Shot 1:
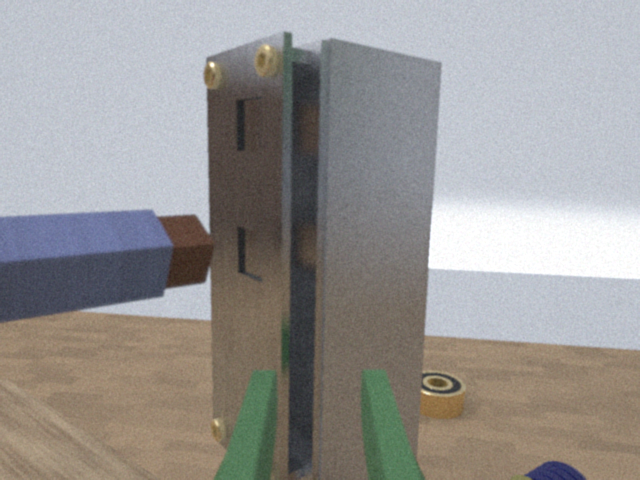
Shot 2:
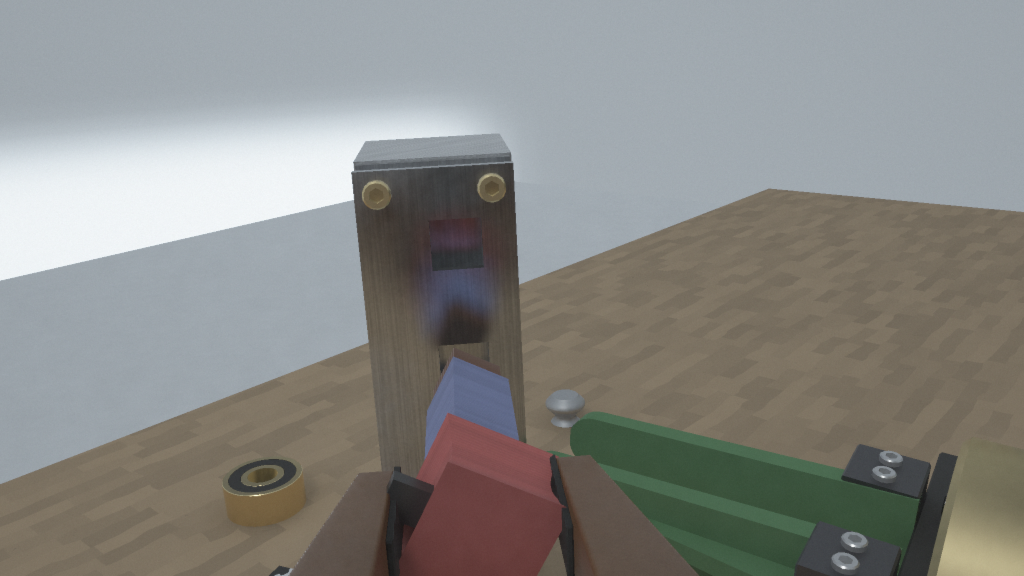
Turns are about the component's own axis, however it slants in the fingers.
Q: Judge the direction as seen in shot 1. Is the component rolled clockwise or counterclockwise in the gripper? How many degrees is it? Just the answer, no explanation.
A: 28° clockwise
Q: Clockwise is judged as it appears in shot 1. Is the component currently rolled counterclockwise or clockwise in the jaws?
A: clockwise
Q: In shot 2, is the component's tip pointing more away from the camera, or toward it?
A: away
